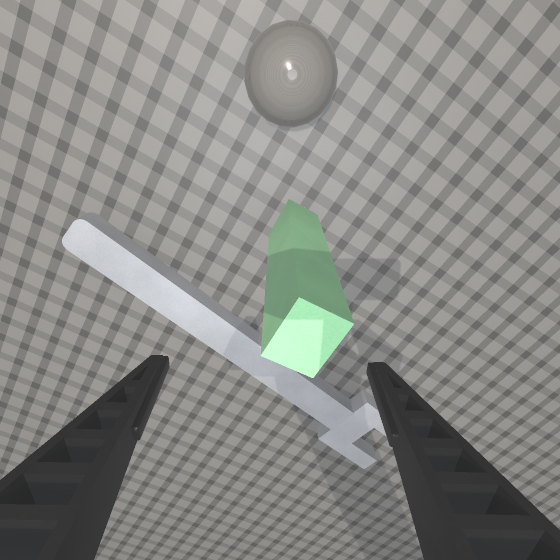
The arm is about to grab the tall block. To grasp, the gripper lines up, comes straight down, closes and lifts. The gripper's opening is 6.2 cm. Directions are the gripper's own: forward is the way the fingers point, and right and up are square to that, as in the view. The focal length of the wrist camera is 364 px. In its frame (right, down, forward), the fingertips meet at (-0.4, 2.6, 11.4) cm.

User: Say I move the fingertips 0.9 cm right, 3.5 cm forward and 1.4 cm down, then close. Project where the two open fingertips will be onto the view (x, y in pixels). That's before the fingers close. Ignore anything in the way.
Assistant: (218, 334) and (365, 339)

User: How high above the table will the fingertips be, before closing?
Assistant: 9.7 cm

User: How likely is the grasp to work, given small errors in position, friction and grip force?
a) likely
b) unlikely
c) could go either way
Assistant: b

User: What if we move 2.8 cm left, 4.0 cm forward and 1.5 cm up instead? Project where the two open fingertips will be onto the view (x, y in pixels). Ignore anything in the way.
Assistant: (120, 262) and (278, 267)

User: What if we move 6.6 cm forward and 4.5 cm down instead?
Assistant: (210, 346) and (327, 350)

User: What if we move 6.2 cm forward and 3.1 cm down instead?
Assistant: (208, 330) and (330, 334)

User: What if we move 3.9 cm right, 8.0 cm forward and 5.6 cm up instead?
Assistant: (293, 147) and (432, 153)
